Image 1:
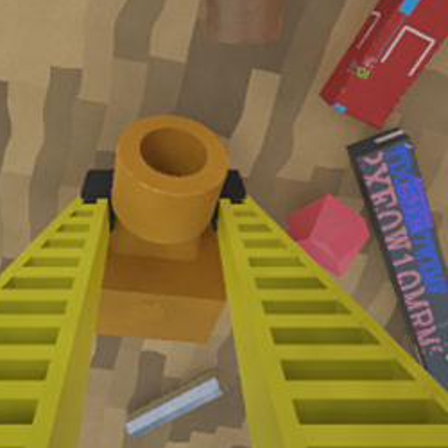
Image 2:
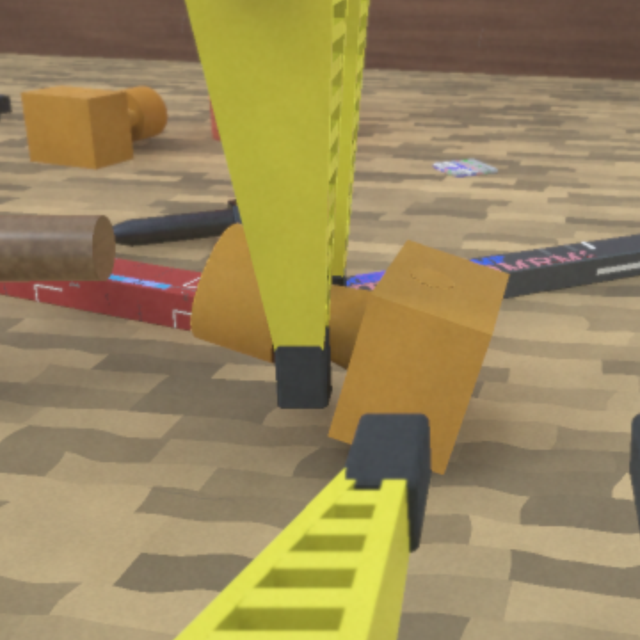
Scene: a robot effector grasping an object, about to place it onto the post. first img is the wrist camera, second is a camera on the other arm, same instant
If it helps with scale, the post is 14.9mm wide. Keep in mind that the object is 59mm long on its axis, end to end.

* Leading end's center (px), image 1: [173, 150]
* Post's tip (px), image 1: [241, 35]
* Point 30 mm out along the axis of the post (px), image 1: [232, 167]
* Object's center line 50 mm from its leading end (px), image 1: [146, 268]
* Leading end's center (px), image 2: [217, 280]
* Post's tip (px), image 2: [104, 248]
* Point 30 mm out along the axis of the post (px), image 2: [240, 248]
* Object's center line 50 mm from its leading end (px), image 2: [437, 354]
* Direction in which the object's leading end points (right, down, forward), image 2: [-0.95, -0.32, -0.04]
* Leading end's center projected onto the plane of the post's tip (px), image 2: [85, 280]
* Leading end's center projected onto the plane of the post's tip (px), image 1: [175, 32]
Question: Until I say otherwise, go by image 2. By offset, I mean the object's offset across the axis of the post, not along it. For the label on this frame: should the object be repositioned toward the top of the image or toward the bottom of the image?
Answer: Top
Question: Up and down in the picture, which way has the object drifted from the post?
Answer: Down
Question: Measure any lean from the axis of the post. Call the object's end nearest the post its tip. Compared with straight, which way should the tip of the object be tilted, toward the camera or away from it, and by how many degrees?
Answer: Toward the camera, 3°
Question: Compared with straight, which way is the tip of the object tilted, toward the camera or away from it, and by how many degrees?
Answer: Away from the camera, 3°
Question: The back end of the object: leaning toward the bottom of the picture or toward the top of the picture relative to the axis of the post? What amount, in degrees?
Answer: Down, 19°
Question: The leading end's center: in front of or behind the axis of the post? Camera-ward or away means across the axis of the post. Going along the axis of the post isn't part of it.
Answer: In front
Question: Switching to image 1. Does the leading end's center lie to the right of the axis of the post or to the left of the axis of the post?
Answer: Left
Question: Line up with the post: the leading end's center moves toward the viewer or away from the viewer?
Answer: Toward
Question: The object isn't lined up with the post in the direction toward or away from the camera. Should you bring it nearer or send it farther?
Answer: Nearer
